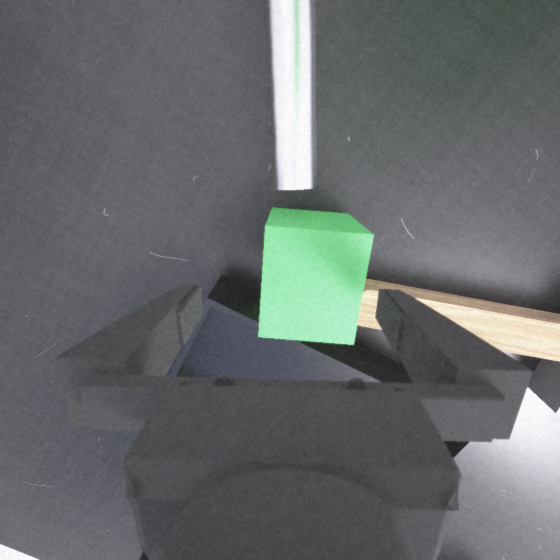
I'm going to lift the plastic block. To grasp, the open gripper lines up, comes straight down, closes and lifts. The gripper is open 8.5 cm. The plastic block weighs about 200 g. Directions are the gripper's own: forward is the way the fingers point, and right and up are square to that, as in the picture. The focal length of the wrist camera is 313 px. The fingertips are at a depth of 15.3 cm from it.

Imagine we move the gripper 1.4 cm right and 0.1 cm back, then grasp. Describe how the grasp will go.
The fingers miss it, and close on air.

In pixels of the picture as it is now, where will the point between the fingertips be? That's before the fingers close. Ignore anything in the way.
[318, 303]

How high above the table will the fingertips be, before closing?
8.1 cm

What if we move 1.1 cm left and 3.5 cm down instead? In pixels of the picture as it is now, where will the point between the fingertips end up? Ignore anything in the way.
[267, 360]

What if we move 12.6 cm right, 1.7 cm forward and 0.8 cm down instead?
[521, 306]

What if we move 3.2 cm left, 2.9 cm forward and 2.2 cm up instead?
[232, 241]

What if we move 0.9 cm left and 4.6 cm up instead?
[271, 204]
